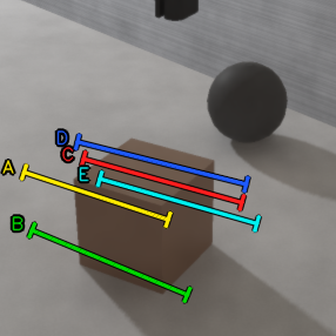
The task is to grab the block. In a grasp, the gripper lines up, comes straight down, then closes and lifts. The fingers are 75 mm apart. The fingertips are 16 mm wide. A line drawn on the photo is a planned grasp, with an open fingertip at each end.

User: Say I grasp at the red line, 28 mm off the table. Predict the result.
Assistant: It's held firmly, and lifts cleanly.
